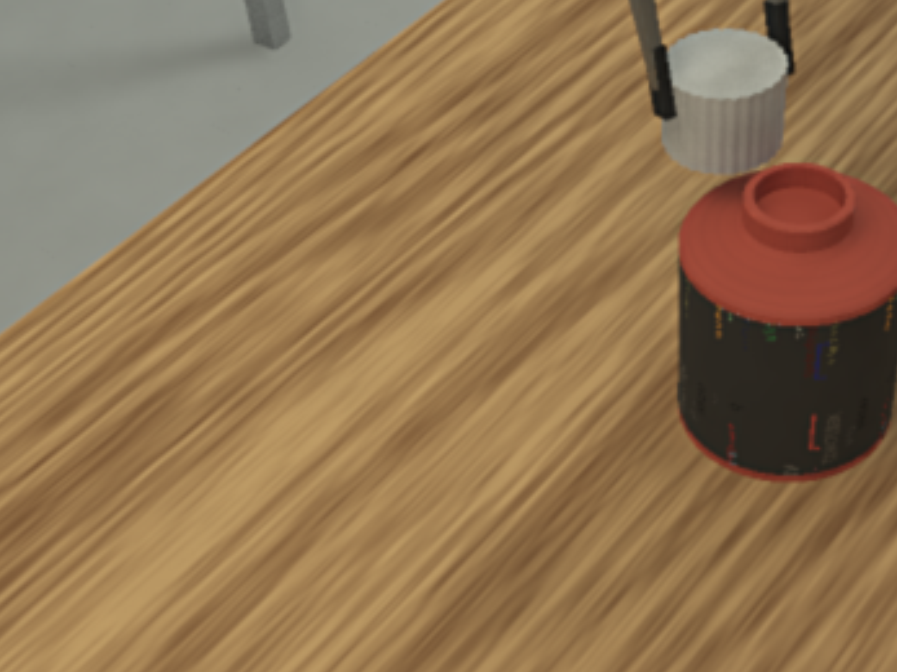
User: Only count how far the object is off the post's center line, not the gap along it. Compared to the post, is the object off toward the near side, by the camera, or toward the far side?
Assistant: Toward the far side, 31.5 mm.
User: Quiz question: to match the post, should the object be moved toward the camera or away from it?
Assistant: Toward it
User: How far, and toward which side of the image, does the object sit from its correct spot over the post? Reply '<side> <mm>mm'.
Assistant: left 27.8mm
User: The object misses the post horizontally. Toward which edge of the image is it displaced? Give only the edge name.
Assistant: left
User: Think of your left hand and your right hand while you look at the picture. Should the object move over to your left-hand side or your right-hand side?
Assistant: It should move over to the right-hand side.
